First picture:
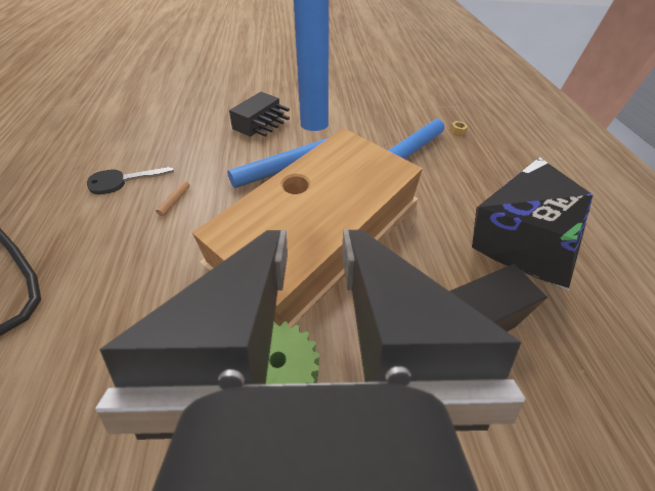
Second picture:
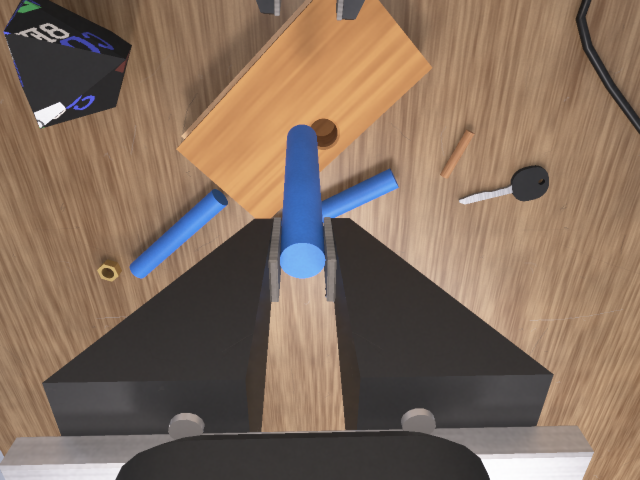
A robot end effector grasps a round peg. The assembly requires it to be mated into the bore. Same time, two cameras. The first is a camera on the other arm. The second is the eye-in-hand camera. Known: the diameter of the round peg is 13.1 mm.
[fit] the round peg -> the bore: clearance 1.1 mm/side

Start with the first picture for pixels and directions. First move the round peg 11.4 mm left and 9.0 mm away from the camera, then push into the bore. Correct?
Not yet. Swing the round peg's back end 9.0° toward the camera, pivoting on its tip. Then make that move, and slide it straight in.
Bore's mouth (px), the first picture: [295, 183]
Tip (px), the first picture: [314, 124]
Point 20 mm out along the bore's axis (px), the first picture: [293, 155]
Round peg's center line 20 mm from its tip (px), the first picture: [313, 78]
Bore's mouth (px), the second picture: [323, 133]
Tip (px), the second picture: [301, 138]
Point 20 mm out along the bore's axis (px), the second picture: [325, 143]
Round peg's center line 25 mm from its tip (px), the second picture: [302, 165]
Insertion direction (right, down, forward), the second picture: [-0.04, -0.46, 0.89]
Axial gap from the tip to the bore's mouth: 44.3 mm
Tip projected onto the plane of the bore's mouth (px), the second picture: [301, 116]
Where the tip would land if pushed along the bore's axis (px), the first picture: [315, 193]
